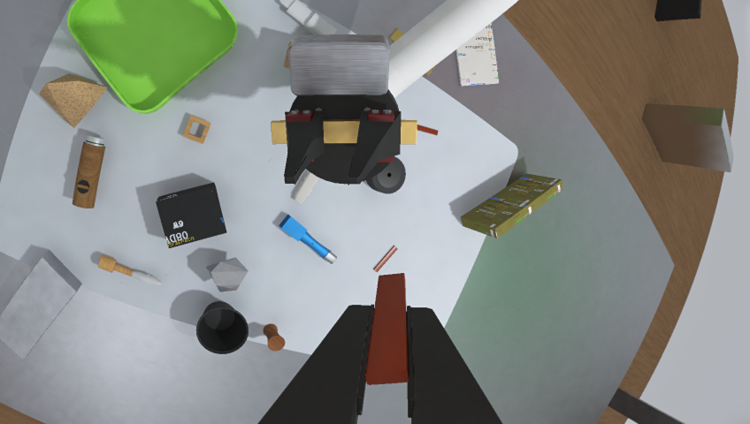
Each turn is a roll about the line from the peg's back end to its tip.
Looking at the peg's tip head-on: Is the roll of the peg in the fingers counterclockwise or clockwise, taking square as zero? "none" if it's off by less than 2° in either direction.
clockwise
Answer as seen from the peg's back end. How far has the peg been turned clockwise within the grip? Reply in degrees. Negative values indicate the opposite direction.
-8.8
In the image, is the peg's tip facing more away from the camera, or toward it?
away
